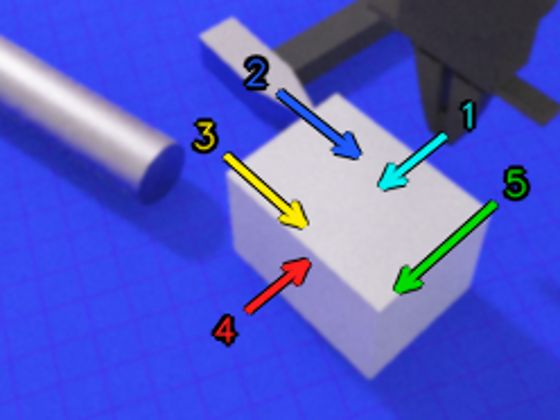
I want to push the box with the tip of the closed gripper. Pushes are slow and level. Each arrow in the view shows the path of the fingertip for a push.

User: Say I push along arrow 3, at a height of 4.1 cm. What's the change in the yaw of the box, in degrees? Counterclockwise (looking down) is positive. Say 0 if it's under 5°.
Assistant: 17
